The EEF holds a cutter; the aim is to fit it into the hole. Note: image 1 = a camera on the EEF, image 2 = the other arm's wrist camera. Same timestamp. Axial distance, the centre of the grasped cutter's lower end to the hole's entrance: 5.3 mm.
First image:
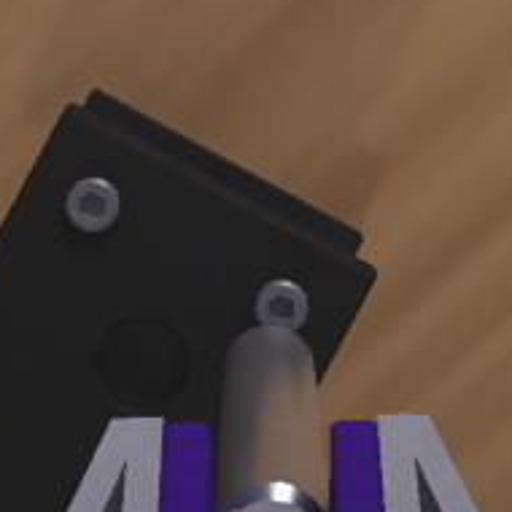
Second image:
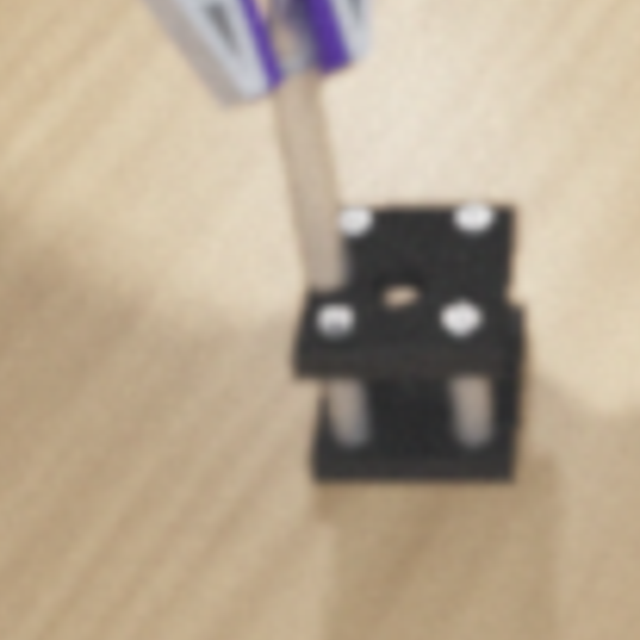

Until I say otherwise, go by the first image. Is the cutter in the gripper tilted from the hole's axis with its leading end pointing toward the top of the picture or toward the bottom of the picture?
Up

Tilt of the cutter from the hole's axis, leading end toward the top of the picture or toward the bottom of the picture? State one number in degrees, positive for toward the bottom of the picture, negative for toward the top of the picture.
-3.4

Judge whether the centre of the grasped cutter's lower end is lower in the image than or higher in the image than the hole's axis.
Higher

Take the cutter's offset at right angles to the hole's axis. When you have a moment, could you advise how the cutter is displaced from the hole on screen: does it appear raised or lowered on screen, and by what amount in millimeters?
Raised, 1.2 mm

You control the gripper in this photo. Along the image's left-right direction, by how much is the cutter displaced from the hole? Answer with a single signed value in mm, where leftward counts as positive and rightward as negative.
-9.7 mm

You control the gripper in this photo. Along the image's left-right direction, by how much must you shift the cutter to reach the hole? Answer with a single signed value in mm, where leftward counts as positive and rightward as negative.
+9.7 mm

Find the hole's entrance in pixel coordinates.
[142, 366]

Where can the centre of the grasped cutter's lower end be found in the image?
[269, 366]

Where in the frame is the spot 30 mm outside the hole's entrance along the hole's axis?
[102, 487]

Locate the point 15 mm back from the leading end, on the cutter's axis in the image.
[270, 435]

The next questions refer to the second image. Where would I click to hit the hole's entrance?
[398, 282]

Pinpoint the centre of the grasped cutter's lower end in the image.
[328, 278]

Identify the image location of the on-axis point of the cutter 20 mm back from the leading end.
[305, 146]

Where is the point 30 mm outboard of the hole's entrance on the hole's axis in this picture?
[373, 91]

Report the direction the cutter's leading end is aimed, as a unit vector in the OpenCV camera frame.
[0.11, 0.84, 0.54]

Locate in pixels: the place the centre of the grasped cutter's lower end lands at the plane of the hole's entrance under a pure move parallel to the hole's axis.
[333, 310]

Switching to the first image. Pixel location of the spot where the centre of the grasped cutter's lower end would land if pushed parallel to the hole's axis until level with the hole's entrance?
[269, 350]

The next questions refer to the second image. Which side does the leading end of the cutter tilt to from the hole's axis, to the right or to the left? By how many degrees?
1.1° right
